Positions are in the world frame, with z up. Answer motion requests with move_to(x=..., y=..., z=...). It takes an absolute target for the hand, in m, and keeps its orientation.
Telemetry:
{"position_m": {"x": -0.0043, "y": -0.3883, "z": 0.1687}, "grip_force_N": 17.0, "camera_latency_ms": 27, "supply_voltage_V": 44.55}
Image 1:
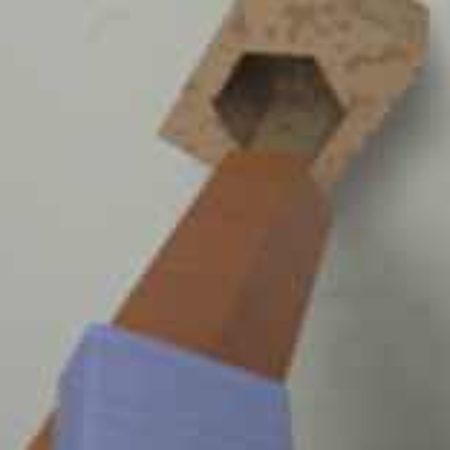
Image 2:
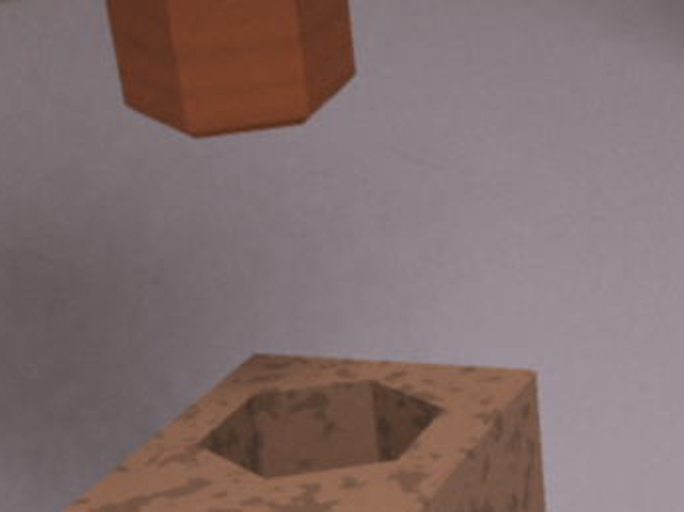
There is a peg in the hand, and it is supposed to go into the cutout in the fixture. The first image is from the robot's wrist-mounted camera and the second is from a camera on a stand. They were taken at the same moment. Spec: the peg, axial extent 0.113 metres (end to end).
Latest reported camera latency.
27 ms
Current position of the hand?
{"x": -0.0043, "y": -0.3883, "z": 0.1687}
